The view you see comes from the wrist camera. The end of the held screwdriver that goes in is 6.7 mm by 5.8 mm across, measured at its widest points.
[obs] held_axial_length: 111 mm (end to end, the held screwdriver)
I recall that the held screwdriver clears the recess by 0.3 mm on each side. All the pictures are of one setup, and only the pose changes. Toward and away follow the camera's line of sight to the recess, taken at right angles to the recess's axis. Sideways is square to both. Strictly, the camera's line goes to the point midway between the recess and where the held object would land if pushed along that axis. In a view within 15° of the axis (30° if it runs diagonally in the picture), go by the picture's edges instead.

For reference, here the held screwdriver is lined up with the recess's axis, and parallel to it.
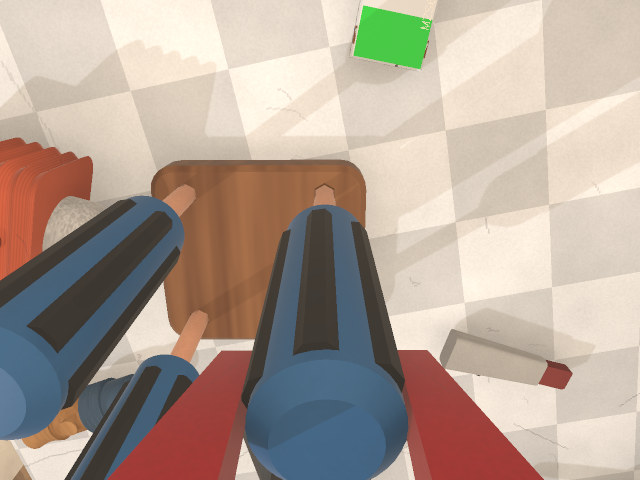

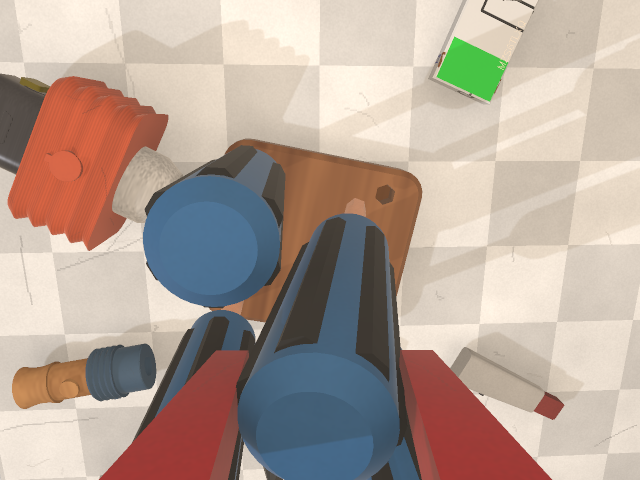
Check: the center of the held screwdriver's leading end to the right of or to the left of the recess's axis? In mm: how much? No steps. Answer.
left, 11.8 mm

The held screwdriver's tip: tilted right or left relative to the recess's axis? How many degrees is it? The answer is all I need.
right, 10°

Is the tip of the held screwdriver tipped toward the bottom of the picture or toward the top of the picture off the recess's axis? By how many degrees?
up, 3°

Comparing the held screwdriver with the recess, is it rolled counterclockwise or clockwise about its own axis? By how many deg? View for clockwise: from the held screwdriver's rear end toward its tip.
counterclockwise, 21°

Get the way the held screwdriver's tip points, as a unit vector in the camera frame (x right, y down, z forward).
[0.11, -0.32, 0.94]

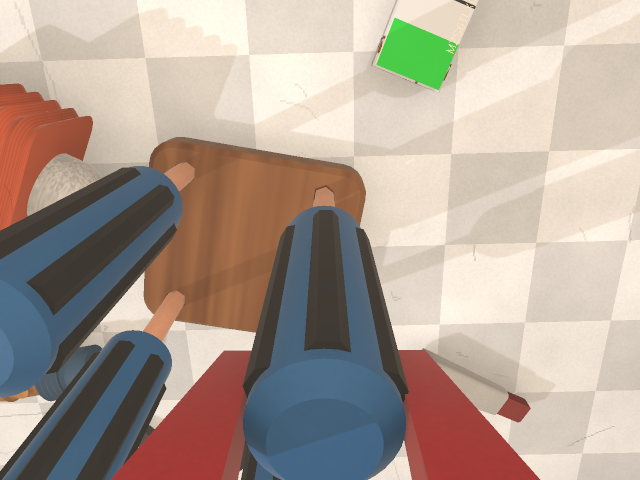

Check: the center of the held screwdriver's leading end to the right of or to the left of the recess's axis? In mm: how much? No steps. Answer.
0.0 mm

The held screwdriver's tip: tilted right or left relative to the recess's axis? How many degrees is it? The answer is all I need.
0°

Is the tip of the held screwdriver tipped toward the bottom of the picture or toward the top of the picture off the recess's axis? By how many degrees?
0°

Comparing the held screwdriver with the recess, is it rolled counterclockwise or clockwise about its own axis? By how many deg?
0°

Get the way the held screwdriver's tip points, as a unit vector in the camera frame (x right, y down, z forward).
[0.00, -0.36, 0.93]

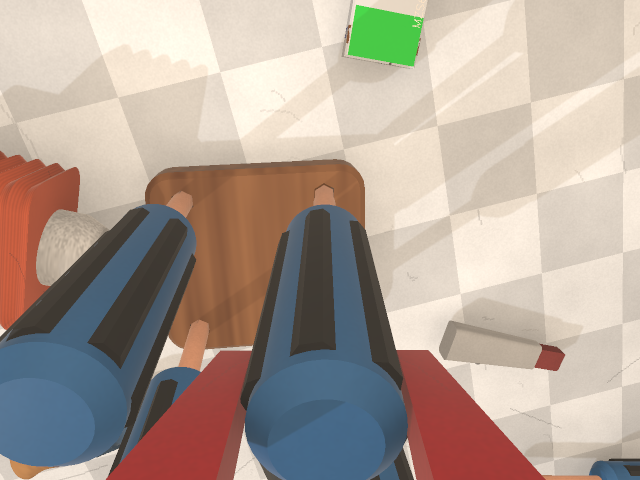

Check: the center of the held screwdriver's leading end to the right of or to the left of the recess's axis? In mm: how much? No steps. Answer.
0.0 mm

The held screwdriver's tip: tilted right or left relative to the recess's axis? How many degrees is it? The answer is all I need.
right, 6°

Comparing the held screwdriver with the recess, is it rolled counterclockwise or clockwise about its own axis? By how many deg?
0°

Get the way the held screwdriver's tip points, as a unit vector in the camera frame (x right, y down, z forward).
[0.00, -0.36, 0.93]

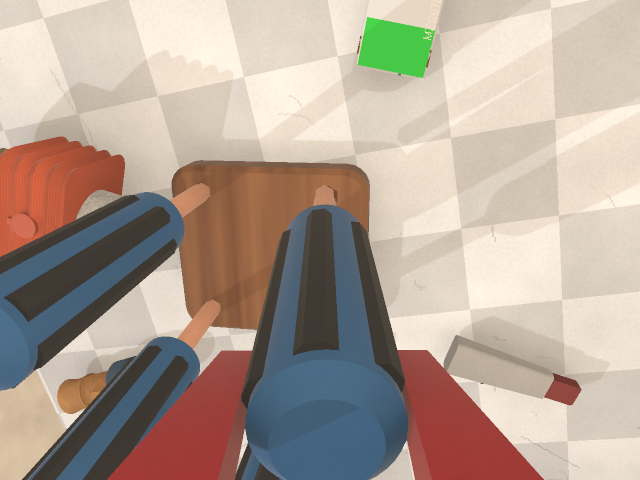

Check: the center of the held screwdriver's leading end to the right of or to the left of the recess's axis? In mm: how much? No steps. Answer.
left, 1.3 mm

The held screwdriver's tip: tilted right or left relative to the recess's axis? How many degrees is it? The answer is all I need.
left, 7°

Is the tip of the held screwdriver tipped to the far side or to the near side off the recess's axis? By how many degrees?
far side, 4°

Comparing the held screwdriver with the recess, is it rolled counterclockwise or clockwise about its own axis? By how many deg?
0°

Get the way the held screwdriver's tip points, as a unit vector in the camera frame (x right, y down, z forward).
[0.00, -0.36, 0.93]

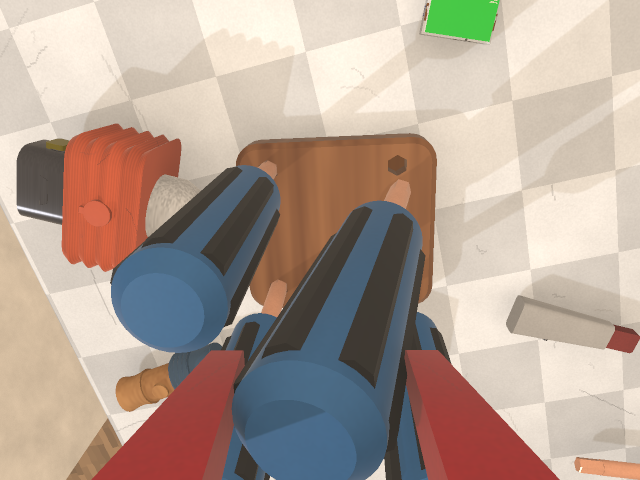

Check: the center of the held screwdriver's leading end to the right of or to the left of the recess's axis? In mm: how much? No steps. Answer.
left, 0.1 mm

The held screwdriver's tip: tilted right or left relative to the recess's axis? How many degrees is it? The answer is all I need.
right, 11°

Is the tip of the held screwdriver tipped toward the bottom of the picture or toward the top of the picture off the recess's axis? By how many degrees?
up, 1°

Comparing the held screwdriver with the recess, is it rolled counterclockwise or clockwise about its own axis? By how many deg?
counterclockwise, 13°

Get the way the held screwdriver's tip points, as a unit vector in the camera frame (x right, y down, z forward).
[0.25, -0.38, 0.89]

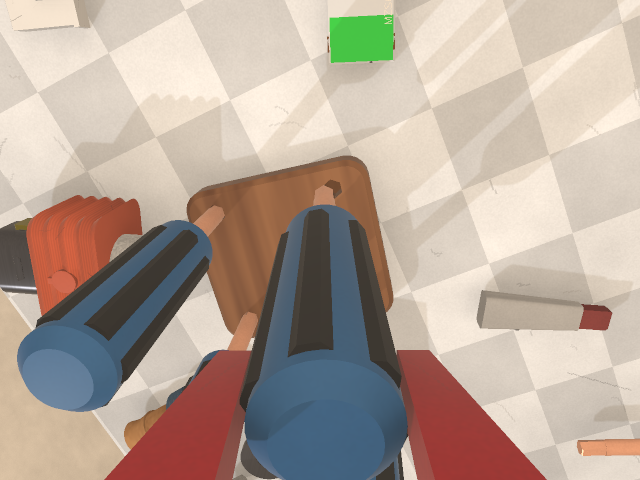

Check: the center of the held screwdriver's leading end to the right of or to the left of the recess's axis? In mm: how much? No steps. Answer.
left, 1.7 mm

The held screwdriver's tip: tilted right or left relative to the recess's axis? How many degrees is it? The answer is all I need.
left, 4°

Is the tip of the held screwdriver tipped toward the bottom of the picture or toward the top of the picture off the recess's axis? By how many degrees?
0°

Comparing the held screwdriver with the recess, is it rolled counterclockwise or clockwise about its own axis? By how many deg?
clockwise, 10°

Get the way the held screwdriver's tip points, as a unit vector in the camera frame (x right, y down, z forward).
[0.00, -0.36, 0.93]
